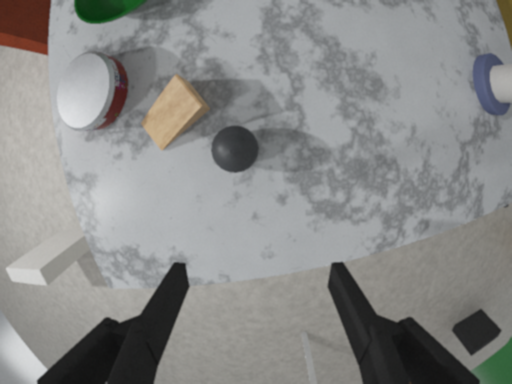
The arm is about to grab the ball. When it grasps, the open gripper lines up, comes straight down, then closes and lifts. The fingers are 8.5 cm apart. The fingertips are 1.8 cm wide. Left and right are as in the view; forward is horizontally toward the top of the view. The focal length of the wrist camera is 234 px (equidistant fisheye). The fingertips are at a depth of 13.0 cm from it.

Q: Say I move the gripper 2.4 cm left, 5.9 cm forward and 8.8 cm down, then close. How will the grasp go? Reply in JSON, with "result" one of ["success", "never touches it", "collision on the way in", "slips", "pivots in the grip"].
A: {"result": "success"}
